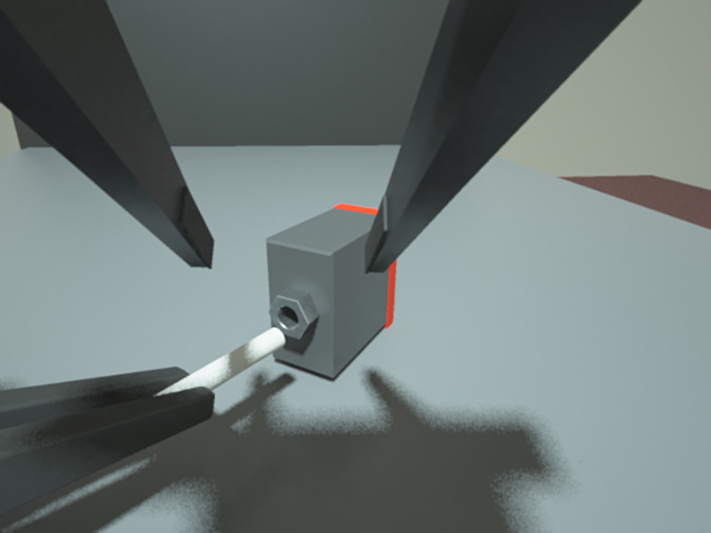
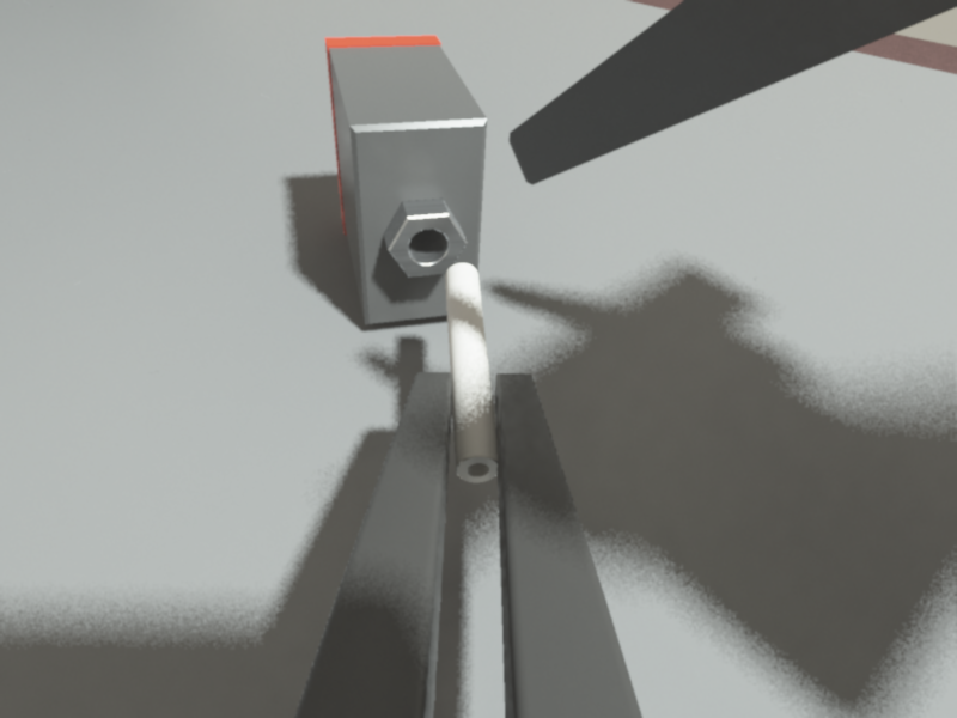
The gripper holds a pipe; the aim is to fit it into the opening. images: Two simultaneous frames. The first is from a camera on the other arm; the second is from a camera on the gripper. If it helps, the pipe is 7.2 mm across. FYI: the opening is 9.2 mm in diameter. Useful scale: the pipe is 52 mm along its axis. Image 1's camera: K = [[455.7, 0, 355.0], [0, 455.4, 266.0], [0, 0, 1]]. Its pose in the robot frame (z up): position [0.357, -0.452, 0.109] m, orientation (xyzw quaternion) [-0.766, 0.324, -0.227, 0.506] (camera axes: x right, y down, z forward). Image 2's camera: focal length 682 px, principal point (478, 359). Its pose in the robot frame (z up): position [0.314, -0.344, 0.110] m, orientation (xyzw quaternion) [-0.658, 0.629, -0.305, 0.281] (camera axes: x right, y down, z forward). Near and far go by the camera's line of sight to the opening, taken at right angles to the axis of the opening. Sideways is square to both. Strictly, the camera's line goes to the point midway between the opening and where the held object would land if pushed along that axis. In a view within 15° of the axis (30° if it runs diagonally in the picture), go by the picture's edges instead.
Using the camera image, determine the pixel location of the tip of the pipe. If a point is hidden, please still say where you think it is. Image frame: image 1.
(277, 337)
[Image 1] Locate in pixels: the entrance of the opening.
(287, 317)
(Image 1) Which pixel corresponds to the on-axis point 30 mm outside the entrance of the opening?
(231, 358)
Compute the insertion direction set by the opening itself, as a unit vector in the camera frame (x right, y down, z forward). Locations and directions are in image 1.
[0.47, -0.33, 0.82]
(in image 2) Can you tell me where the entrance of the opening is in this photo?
(428, 247)
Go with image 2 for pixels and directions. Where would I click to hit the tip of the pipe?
(461, 276)
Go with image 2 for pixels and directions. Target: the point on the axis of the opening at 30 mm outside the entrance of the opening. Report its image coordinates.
(457, 327)
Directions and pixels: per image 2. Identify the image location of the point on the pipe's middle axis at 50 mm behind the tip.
(477, 459)
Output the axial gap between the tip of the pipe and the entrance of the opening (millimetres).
13 mm
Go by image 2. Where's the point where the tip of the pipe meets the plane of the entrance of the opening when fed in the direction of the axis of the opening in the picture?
(449, 245)
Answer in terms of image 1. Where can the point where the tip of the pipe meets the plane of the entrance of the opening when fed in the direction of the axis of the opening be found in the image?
(298, 321)
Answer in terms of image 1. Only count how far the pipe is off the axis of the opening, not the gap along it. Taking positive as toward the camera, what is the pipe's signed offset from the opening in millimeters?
+3 mm
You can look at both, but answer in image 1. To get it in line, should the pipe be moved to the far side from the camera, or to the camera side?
To the far side from the camera, 3 mm.
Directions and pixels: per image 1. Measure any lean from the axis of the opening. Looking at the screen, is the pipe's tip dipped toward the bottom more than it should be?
Yes
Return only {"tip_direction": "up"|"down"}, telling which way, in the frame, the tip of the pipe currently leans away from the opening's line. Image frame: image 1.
{"tip_direction": "down"}
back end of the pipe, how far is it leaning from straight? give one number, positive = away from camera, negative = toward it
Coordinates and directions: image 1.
+9°
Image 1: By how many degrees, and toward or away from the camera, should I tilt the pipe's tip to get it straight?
9 degrees, away from the camera.
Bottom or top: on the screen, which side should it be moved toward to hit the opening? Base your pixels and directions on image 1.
top
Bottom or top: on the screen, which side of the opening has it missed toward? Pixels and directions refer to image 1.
bottom
